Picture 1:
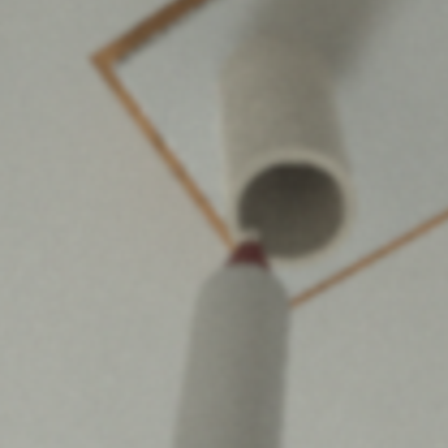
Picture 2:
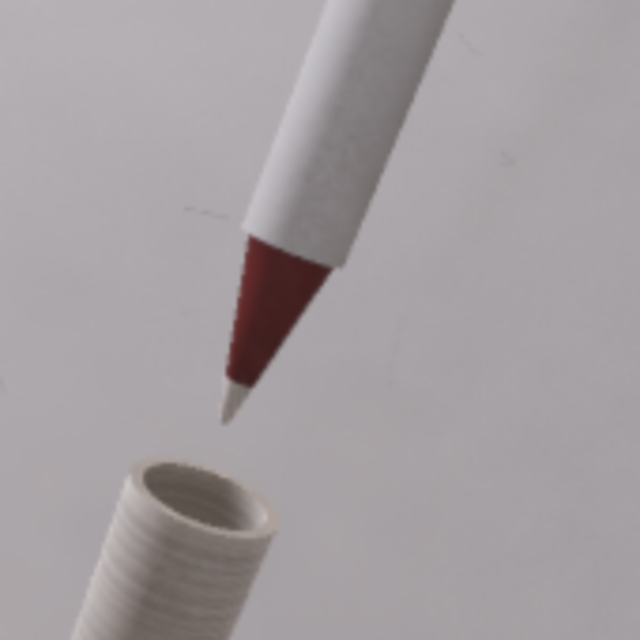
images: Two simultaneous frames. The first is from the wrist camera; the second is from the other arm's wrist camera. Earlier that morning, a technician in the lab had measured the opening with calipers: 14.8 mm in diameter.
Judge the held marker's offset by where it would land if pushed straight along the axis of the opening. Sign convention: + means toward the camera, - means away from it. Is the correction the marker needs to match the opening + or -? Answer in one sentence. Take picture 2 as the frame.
The correction is +.

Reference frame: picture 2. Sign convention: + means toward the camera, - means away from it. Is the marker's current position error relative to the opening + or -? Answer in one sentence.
The error is -.

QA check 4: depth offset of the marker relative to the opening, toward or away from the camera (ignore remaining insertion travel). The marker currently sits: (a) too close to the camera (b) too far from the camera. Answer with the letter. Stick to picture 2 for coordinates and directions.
b

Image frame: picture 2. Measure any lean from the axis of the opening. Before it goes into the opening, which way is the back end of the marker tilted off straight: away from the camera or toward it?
The back end is tilted 6° away from the camera.

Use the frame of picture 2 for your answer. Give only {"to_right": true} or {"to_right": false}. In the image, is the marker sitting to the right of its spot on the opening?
{"to_right": false}

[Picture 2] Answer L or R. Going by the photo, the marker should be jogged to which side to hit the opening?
R
